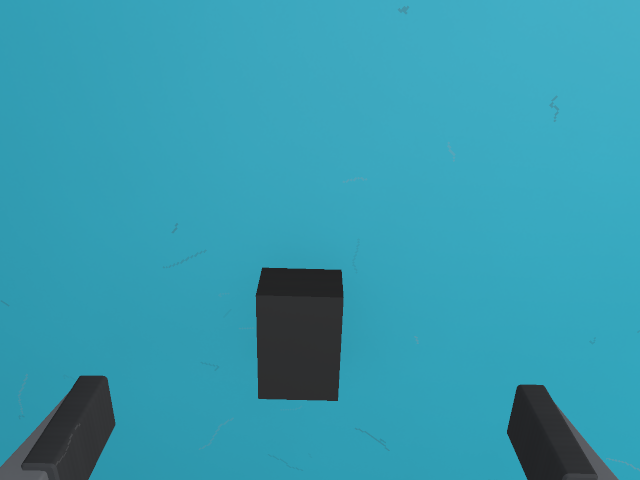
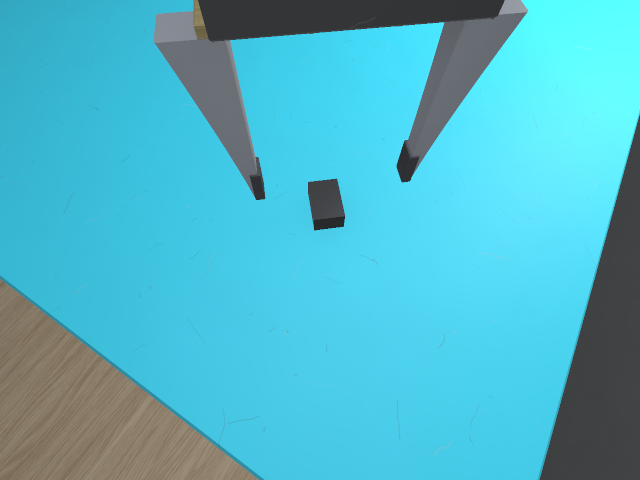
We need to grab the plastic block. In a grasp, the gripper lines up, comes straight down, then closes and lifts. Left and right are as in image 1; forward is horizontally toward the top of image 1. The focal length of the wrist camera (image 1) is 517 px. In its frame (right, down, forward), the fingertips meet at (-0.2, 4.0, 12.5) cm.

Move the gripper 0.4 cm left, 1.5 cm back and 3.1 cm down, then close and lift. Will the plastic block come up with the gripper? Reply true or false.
true

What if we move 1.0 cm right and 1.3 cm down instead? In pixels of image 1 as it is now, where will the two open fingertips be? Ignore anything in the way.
(168, 366) and (531, 373)

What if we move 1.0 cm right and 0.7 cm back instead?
(156, 421) and (546, 429)

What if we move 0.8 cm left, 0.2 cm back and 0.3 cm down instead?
(84, 398) and (472, 406)
